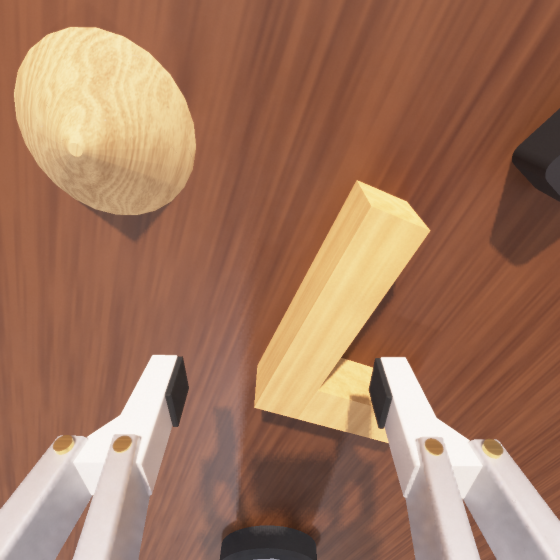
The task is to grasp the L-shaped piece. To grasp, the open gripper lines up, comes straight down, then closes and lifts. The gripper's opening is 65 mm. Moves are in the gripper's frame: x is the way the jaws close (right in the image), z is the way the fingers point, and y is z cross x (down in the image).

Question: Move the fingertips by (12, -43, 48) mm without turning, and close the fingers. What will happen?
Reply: A finger hits the L-shaped piece on the way in.
